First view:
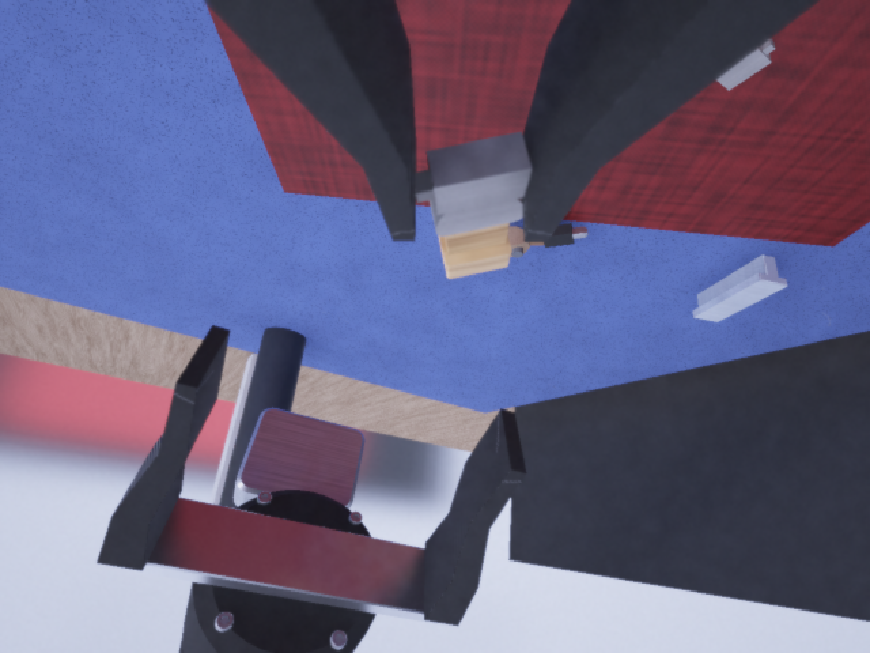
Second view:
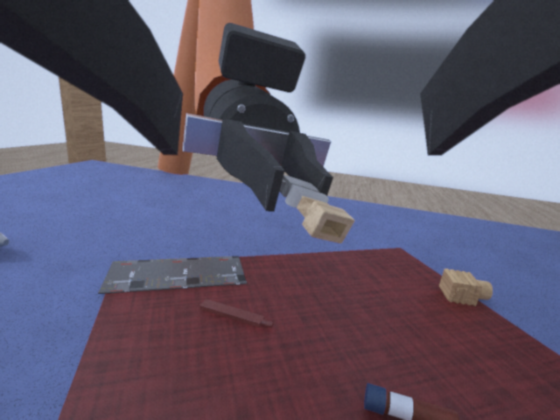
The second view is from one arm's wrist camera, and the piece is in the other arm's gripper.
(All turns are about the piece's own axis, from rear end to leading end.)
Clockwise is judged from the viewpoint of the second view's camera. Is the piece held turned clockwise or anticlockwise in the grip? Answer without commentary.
Clockwise
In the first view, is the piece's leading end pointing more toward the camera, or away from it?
Away
